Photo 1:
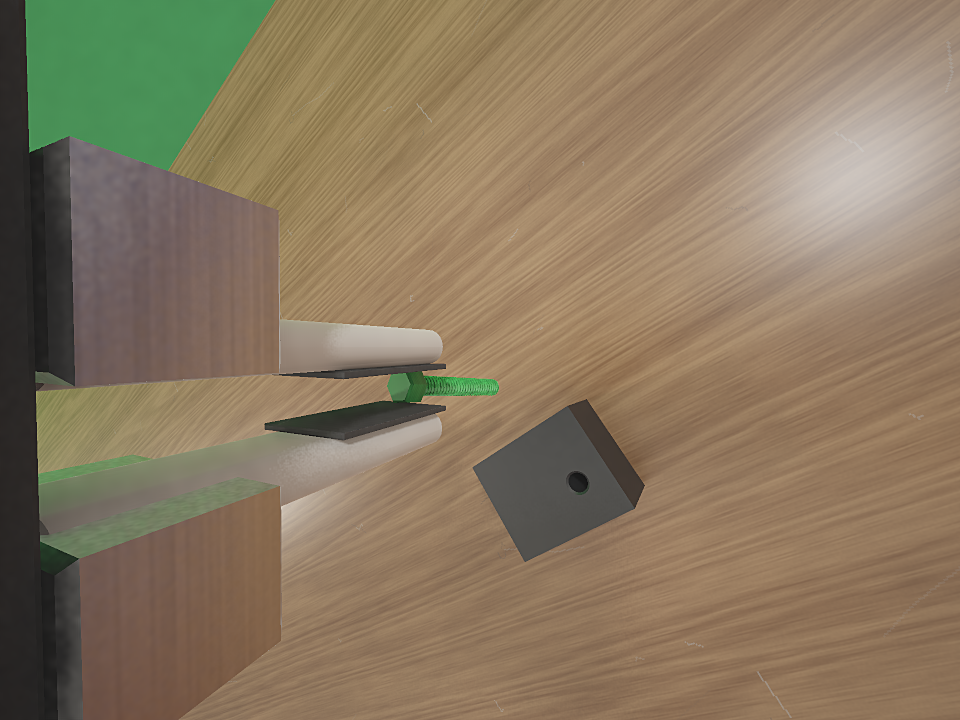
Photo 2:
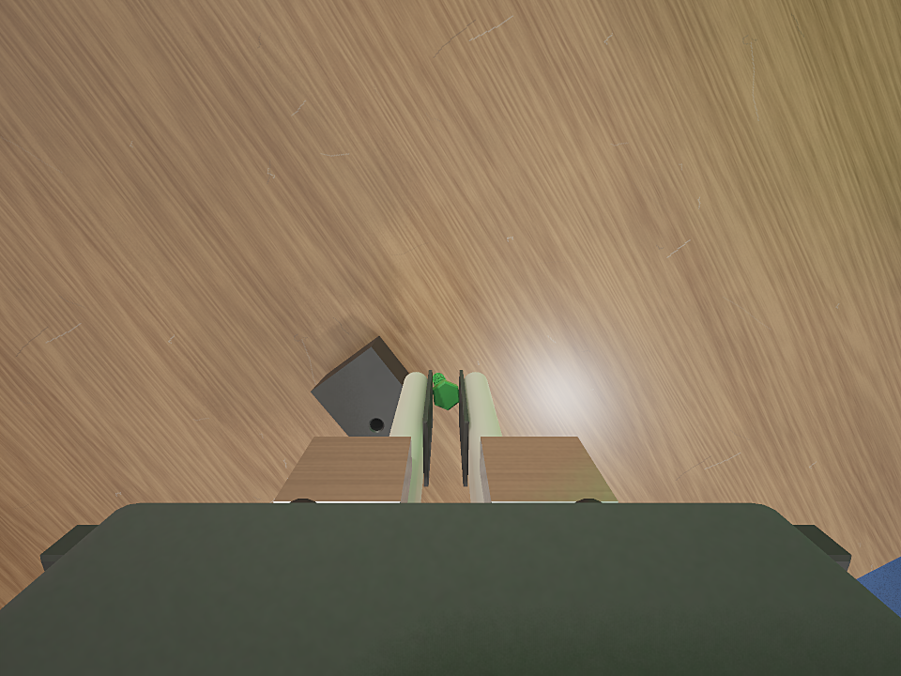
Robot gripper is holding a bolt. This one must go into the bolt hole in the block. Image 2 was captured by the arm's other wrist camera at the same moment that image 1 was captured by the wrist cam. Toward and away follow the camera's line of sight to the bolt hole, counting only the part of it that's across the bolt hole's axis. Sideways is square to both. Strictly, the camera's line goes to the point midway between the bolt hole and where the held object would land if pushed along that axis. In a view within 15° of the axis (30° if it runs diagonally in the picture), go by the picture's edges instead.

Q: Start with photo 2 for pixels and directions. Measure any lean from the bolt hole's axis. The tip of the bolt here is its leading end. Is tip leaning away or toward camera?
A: away
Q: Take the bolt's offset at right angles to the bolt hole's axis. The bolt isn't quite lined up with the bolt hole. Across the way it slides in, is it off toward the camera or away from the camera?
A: toward
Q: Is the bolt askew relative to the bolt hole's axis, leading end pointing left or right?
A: left
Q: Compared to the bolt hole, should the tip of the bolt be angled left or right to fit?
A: Right.
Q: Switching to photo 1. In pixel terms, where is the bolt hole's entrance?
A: (577, 483)
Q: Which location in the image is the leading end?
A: (492, 387)
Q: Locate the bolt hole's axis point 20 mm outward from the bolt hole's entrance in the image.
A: (556, 504)
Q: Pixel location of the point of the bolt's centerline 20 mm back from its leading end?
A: (446, 386)
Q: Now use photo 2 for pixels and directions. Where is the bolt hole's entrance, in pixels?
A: (376, 425)
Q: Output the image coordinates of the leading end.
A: (438, 378)
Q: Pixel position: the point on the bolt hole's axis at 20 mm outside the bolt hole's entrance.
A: (368, 448)
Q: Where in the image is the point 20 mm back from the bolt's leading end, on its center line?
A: (442, 387)
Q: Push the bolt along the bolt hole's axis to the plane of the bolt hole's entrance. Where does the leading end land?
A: (438, 372)
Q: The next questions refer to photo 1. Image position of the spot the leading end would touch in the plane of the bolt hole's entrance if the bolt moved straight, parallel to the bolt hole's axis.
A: (504, 385)
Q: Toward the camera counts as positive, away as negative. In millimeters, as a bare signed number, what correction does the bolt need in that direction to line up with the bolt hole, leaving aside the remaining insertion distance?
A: 7.7
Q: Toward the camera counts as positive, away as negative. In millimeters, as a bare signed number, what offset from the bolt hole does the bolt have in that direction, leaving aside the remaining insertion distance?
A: -7.7
